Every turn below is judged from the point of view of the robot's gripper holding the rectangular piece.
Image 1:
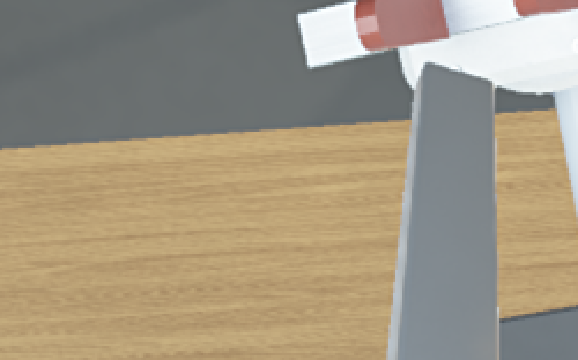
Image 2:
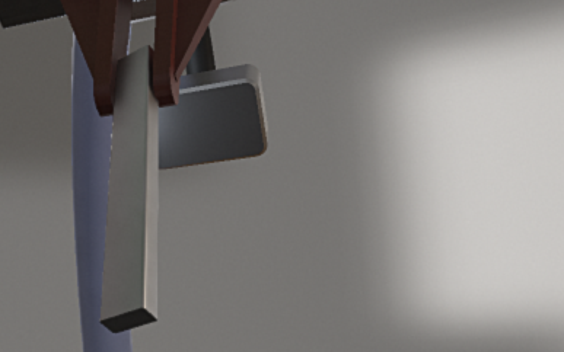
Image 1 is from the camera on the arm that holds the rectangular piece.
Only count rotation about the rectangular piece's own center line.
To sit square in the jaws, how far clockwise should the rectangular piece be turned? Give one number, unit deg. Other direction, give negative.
-18

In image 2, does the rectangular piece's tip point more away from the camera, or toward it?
Toward

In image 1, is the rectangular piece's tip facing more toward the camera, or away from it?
Away

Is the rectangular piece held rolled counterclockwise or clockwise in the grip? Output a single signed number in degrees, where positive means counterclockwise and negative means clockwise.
-18
